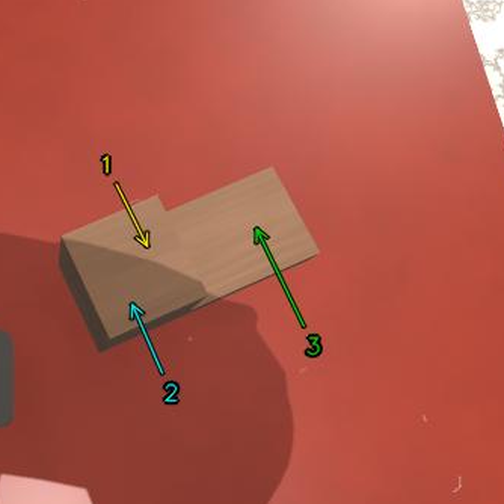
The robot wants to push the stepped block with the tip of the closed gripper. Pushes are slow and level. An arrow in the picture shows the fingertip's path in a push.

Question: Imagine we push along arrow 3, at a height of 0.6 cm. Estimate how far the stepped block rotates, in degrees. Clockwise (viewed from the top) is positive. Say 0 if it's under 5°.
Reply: -27
